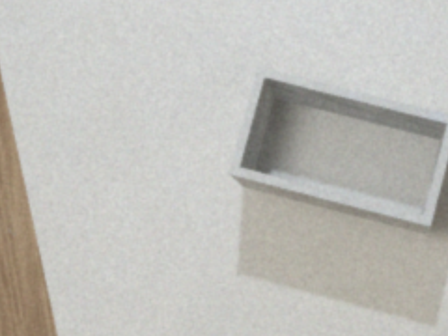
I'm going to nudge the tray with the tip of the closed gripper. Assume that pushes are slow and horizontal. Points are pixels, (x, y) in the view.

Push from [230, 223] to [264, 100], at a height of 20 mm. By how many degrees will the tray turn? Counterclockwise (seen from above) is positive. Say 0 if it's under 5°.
-36
